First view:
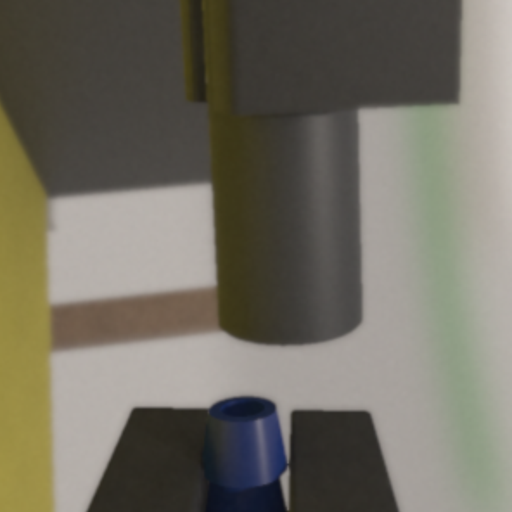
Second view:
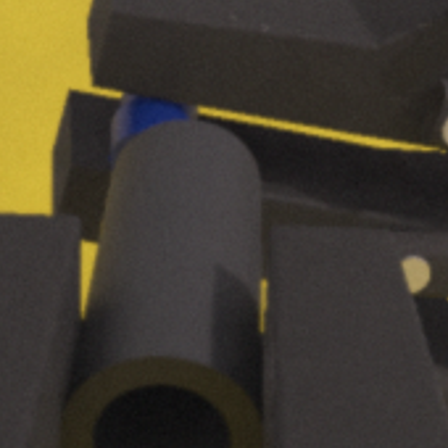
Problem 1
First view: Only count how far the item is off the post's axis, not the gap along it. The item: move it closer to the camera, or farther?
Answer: Farther
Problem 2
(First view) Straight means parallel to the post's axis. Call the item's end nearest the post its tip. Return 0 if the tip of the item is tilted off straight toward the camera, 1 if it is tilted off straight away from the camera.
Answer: 1
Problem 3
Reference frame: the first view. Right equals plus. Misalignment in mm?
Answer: 5 mm
